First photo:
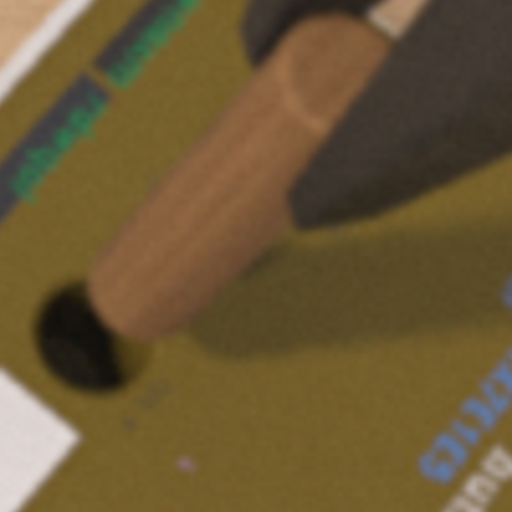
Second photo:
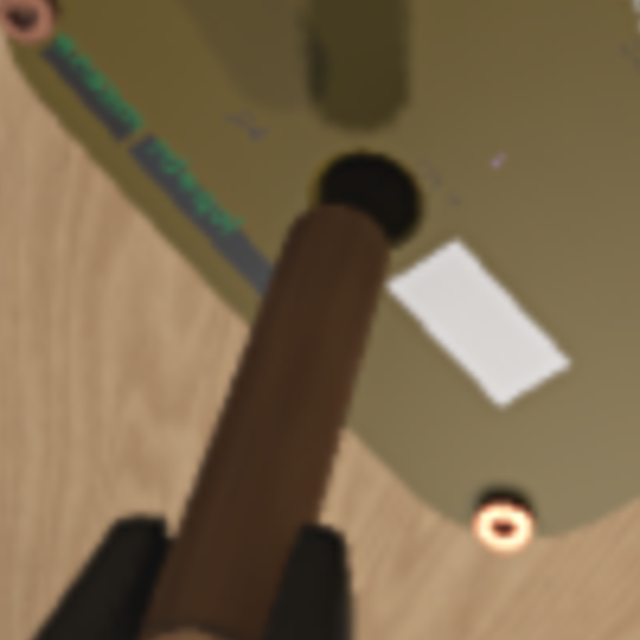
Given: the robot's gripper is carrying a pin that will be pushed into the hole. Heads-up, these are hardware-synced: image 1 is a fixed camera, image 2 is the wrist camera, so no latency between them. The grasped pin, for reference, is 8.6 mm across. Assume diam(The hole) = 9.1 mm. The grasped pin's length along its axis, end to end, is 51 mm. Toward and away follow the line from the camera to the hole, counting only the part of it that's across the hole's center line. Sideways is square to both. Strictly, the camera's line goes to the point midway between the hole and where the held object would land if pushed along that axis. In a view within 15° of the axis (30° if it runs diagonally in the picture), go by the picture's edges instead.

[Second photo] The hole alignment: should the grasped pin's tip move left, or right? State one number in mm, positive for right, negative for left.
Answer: 1.0
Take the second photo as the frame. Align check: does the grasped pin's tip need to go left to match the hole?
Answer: No
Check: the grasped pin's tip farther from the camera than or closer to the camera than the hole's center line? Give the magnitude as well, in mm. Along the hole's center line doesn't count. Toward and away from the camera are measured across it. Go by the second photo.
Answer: 1.0 mm closer
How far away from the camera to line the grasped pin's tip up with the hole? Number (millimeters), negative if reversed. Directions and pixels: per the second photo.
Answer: 1.0
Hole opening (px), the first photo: (98, 333)
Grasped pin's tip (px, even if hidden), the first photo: (144, 287)
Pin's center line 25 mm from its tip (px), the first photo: (235, 190)
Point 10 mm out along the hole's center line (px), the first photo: (129, 298)
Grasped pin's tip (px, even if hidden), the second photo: (338, 247)
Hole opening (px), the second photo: (366, 201)
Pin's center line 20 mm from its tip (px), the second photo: (293, 387)
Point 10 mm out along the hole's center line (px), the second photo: (347, 262)
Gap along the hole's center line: 10.0 mm
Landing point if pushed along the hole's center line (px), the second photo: (358, 188)
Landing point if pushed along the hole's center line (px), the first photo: (112, 323)
